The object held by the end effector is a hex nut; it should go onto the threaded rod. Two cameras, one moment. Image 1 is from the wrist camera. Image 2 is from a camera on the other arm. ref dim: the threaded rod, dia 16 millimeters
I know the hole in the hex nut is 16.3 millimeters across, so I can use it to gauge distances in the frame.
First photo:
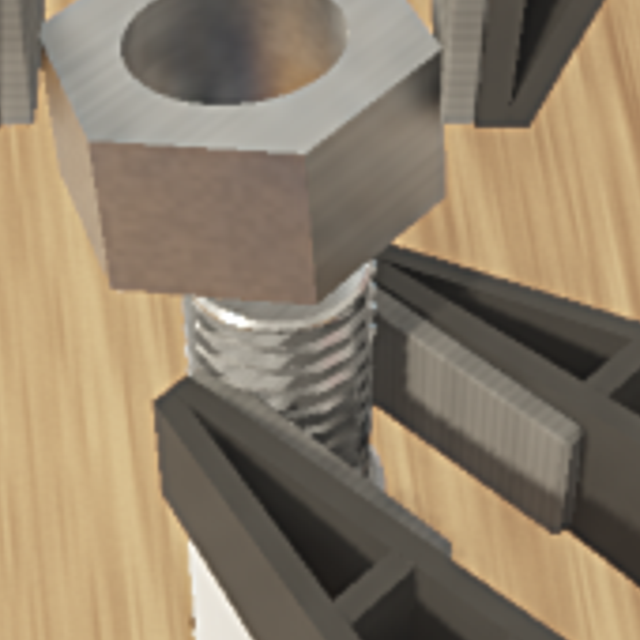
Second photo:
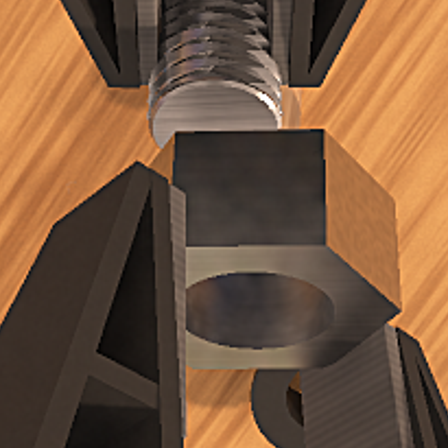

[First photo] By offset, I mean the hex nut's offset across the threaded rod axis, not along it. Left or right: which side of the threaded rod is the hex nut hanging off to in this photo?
left
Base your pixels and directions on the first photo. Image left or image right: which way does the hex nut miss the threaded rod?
Image left
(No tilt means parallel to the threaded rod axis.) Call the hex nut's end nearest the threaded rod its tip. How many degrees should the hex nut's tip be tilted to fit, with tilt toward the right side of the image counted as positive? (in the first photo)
-2°
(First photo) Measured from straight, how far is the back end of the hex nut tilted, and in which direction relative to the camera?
5°, away from the camera
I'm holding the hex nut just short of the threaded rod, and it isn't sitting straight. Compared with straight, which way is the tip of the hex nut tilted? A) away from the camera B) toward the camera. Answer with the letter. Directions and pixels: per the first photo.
B
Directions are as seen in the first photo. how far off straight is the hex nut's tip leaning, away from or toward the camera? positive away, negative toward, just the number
-5°
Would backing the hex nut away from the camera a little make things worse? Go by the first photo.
No
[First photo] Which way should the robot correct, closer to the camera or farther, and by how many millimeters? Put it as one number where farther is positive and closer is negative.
+4.4 mm
